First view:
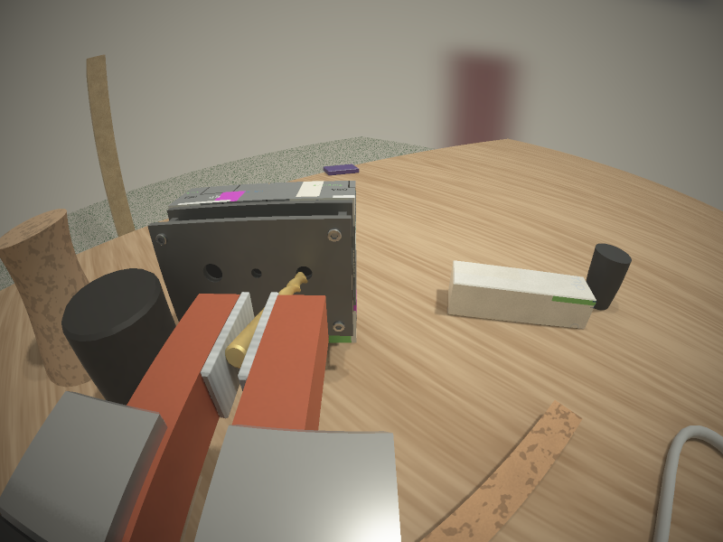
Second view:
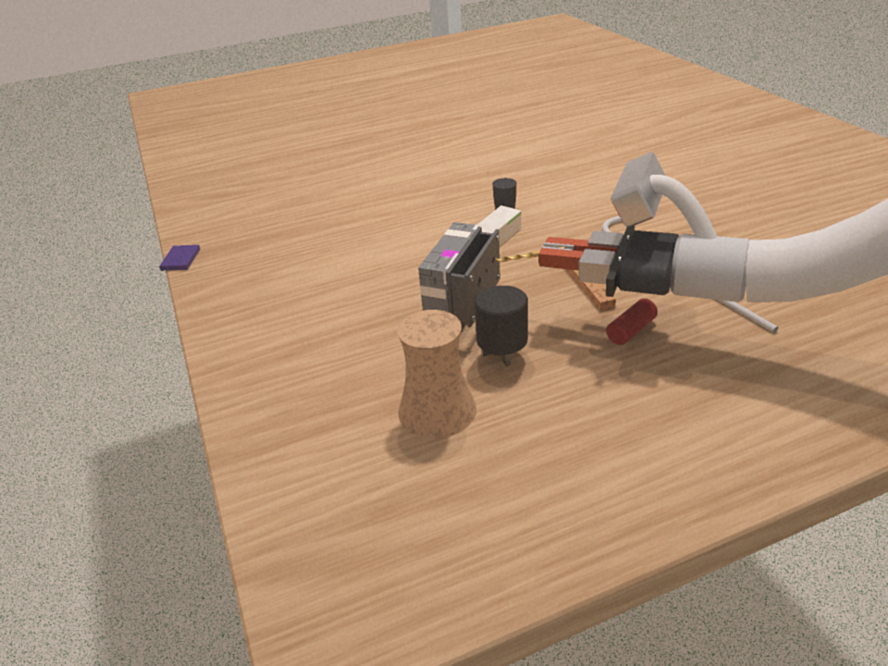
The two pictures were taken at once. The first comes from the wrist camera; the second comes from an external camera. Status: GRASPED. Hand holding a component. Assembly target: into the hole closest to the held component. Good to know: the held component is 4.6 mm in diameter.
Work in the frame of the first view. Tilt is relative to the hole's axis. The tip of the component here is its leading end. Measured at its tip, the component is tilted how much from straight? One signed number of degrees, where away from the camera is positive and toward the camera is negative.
+18°

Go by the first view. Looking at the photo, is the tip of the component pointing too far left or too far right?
It's pointing too far right.
